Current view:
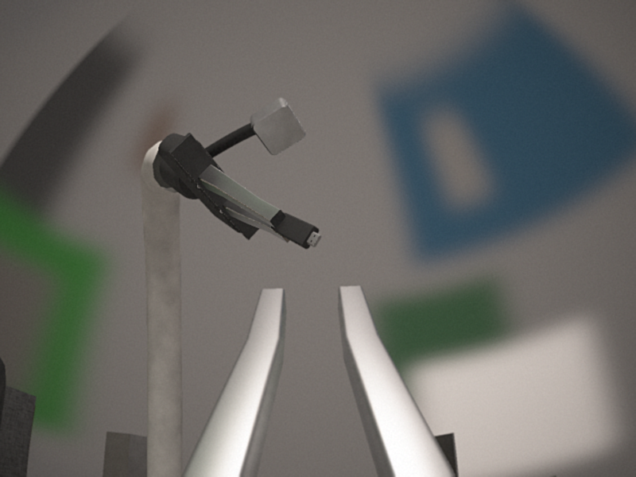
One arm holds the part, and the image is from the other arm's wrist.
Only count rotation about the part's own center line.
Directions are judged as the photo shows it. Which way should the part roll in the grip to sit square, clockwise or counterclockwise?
Clockwise
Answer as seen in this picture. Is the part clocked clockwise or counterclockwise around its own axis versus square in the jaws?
Counterclockwise
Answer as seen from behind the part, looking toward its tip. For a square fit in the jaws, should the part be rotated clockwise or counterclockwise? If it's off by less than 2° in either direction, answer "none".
Counterclockwise
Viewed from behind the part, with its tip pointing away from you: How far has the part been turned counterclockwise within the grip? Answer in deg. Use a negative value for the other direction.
-13
